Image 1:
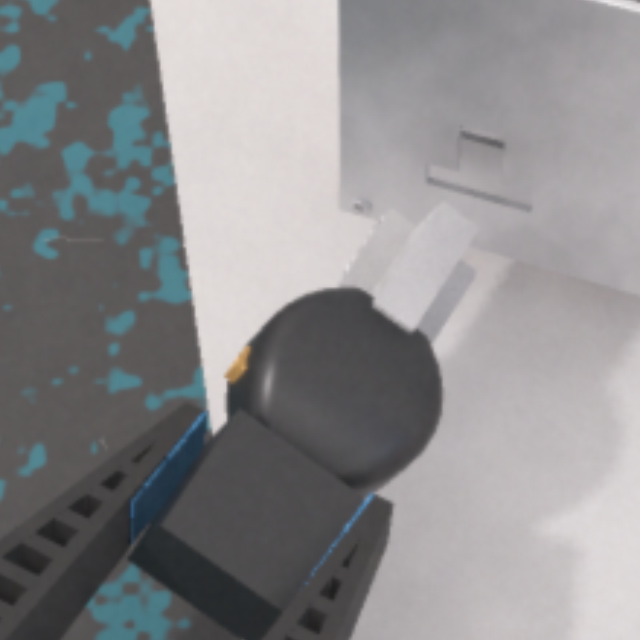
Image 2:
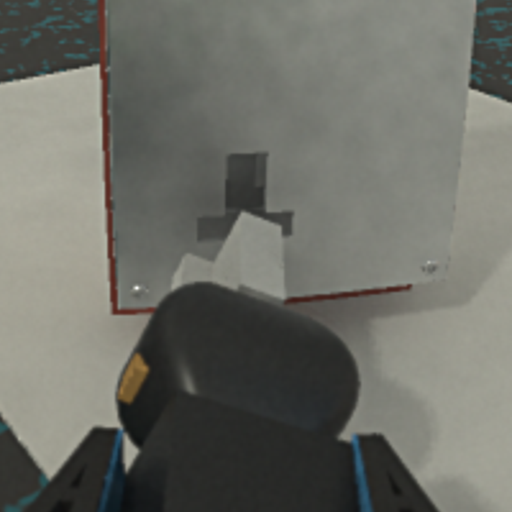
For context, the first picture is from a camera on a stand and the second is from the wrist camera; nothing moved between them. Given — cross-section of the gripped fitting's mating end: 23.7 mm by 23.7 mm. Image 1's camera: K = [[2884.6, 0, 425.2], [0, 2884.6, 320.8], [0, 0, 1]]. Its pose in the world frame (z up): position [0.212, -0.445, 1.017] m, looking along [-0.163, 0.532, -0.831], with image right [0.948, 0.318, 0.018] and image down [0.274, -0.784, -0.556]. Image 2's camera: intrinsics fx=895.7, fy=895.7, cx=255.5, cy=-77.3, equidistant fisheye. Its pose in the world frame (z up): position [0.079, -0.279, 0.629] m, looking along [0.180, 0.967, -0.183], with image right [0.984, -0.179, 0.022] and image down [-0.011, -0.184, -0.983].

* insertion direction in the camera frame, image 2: [-0.18, -0.18, 0.97]
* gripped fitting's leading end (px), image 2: [240, 255]
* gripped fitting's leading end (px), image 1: [442, 232]
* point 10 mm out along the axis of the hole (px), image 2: [253, 217]
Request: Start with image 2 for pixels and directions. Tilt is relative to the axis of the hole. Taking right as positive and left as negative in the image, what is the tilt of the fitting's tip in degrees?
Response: 10°
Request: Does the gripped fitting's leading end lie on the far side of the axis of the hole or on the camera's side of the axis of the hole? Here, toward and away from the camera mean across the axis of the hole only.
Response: far side
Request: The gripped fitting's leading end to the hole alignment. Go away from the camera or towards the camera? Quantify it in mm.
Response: towards, 6.2 mm
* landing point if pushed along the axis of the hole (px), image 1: [462, 181]
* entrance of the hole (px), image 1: [480, 165]
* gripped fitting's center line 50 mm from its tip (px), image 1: [325, 410]
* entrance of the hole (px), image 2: [246, 197]
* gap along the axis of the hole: 14.2 mm
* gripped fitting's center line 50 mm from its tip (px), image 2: [236, 401]
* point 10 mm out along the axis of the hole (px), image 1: [465, 200]
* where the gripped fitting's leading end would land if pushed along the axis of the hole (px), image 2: [230, 225]
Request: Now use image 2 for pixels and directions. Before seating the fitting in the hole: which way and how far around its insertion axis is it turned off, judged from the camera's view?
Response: clockwise 23°
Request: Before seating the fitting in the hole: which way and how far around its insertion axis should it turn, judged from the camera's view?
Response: counterclockwise 23°
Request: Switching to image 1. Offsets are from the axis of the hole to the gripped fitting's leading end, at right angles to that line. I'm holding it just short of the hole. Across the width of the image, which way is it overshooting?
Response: To the left.
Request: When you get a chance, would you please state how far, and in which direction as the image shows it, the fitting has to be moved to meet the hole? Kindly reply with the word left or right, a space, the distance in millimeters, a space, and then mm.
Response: right 2.1 mm
